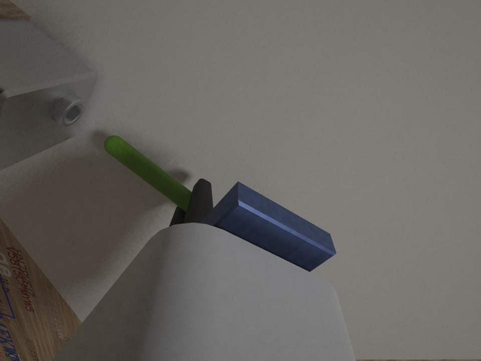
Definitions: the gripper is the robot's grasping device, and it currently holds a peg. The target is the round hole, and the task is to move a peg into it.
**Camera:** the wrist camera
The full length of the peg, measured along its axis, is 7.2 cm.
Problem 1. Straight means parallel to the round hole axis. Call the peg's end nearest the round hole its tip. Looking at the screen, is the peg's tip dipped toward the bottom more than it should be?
No
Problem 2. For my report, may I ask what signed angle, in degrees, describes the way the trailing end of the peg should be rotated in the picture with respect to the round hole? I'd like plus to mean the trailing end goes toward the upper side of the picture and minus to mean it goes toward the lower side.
+2°
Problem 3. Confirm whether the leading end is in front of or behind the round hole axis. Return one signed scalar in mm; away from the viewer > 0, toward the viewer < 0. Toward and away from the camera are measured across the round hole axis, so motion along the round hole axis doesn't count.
-1
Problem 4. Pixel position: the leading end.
(106, 139)
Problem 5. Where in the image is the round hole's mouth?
(74, 113)
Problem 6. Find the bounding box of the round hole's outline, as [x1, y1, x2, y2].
[65, 104, 82, 122]
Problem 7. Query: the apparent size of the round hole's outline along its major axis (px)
22
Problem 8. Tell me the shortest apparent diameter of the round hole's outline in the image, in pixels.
10
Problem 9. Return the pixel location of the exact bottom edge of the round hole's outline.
(66, 122)
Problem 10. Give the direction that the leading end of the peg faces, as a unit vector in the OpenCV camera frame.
[-0.78, -0.62, -0.12]
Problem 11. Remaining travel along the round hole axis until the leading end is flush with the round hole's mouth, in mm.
15 mm
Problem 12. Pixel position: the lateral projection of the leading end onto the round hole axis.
(108, 138)
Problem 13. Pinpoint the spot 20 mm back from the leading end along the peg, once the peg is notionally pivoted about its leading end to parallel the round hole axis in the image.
(151, 171)
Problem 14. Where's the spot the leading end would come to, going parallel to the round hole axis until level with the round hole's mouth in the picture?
(72, 114)
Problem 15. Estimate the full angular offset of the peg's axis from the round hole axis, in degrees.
2
